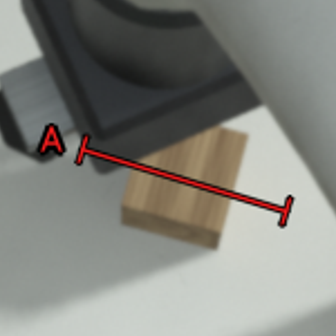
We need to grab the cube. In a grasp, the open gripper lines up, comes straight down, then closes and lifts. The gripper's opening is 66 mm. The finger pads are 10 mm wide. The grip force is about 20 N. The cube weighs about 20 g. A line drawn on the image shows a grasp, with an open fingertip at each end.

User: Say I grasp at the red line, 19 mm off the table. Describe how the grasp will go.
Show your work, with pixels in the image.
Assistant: Open fingertips: [82, 149] and [286, 211]
Way in: clear.
The fingers overlap it by 13 mm from their tips.
Width at the pads: 31 mm
Once gripped, the pads press on it head-on.
Weight: about 20 g
Center of mass: [183, 179], 1 mm horizontally from the middle of where it's gripped
The pads can hold that.
Answer: It's held firmly, and lifts cleanly.
